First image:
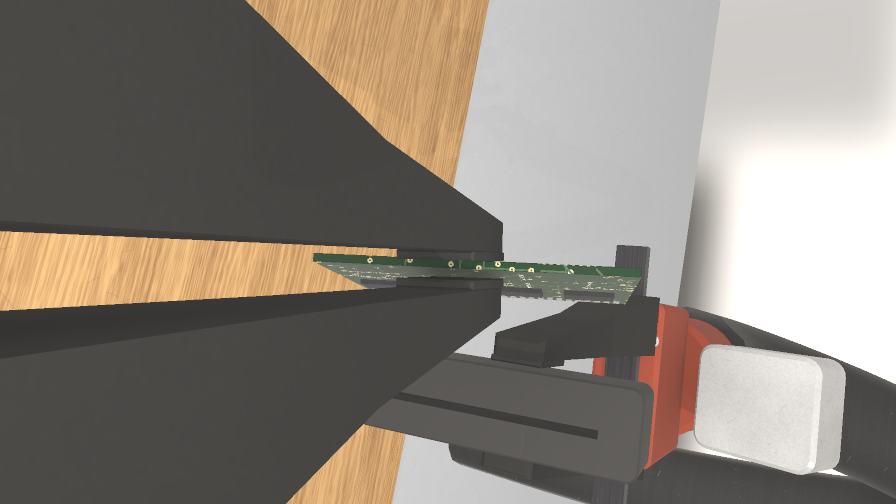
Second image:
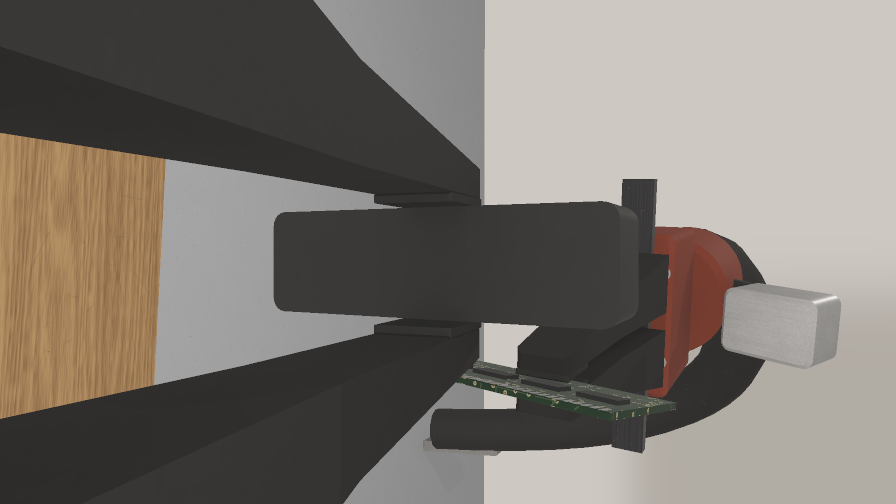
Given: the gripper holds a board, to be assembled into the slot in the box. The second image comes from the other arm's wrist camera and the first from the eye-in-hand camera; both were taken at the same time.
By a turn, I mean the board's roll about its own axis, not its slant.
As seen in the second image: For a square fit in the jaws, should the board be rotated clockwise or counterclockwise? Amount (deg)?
Clockwise, 1 degree
